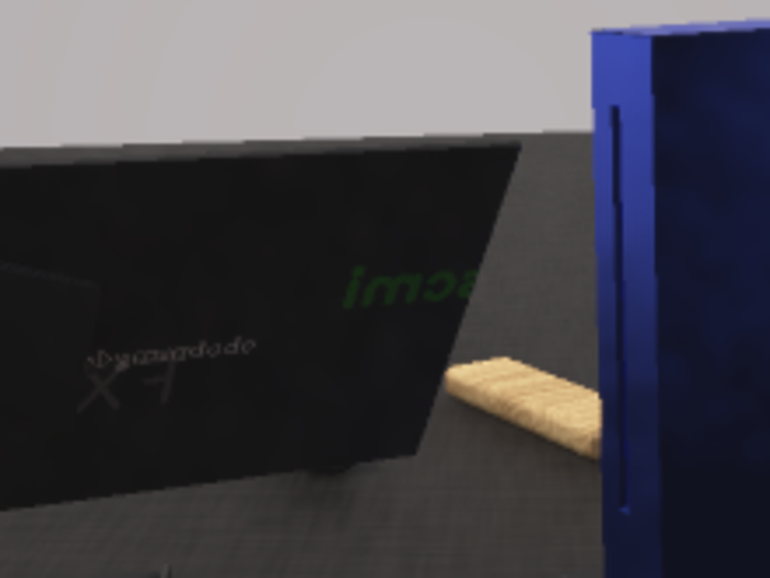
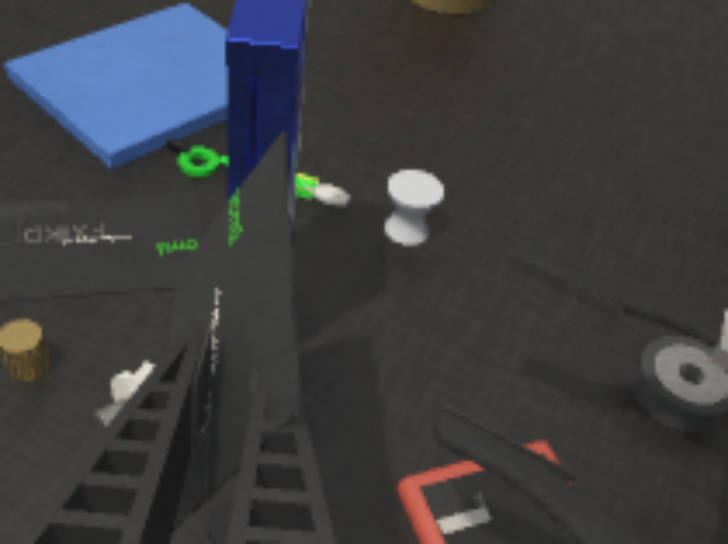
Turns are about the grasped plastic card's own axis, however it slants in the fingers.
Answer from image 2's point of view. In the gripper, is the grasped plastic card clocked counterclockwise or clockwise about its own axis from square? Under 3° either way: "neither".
Clockwise

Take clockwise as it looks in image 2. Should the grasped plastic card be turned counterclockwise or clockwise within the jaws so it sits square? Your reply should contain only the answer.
Counterclockwise
